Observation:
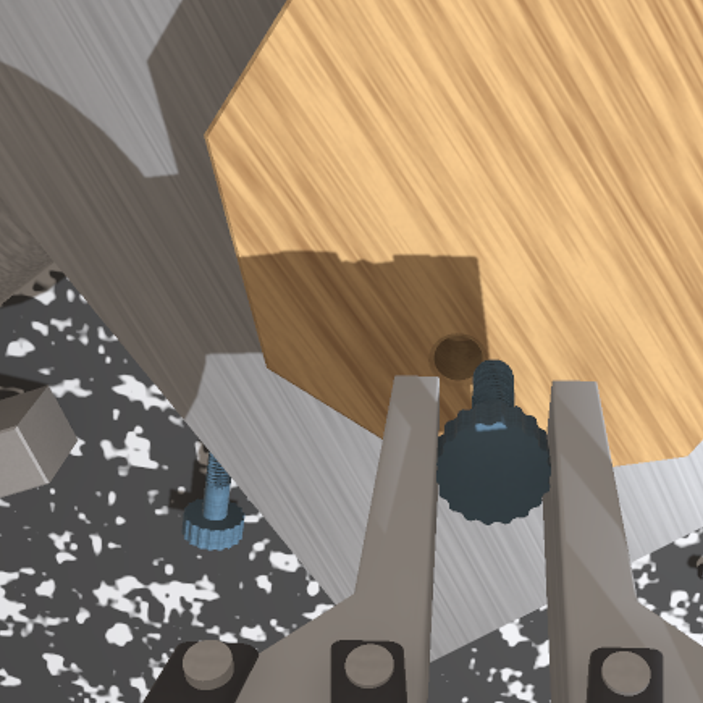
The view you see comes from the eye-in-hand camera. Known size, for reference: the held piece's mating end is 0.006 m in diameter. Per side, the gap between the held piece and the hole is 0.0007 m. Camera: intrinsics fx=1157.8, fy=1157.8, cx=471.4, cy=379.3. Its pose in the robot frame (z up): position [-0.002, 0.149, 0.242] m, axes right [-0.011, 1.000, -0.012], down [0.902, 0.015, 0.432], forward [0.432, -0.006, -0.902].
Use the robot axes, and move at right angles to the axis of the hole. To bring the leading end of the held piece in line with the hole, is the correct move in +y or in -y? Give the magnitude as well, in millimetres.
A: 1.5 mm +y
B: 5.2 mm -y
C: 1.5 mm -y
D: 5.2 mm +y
B

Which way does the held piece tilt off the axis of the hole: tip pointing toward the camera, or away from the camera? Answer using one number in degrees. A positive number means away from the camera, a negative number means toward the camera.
0

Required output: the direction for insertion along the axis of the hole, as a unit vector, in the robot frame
[0.00, 0.00, -1.00]

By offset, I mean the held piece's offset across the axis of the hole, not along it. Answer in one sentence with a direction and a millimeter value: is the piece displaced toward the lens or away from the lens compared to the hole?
It is displaced 1.0 mm toward the lens.

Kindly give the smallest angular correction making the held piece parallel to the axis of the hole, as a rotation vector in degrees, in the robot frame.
[0, 0, 0]

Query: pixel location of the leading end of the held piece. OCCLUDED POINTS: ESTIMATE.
(493, 377)

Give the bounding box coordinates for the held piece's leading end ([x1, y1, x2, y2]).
[473, 358, 513, 395]

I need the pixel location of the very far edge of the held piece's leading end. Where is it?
(492, 395)

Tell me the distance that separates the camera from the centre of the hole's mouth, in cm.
17.3 cm

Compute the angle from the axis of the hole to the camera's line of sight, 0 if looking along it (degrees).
25°

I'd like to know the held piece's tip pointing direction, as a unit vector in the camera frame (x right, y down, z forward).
[0.02, -0.43, 0.90]

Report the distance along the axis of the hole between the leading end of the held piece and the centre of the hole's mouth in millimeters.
7.6 mm

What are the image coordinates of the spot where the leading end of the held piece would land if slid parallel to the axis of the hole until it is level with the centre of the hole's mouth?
(493, 354)
